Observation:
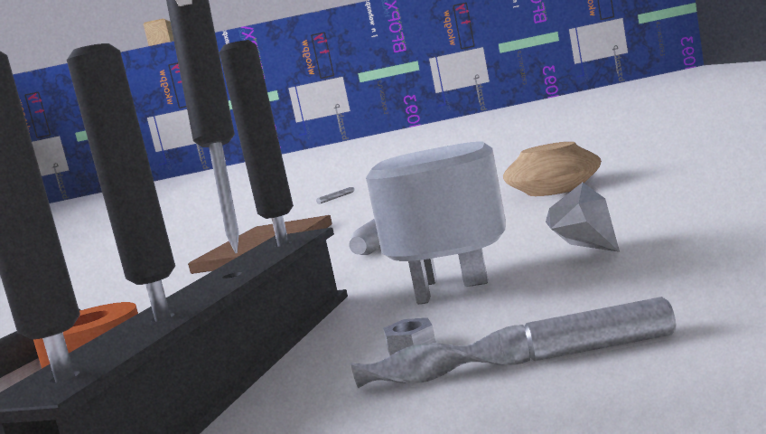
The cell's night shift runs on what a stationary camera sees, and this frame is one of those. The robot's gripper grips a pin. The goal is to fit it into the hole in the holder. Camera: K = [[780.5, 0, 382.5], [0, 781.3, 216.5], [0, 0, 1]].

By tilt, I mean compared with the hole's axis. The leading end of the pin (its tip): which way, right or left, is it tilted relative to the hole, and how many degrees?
Left, 2.8°
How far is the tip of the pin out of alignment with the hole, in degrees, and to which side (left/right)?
2.8 degrees, left
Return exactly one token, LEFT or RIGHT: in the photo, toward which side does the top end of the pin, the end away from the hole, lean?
RIGHT
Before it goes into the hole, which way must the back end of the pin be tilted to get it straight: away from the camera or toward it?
The back end must be tilted 12.5° toward the camera.
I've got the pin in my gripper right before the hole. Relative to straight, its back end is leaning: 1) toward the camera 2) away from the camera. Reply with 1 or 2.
2
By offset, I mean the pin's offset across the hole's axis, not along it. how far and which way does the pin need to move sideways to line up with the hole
3 mm left
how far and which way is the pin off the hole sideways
3 mm right
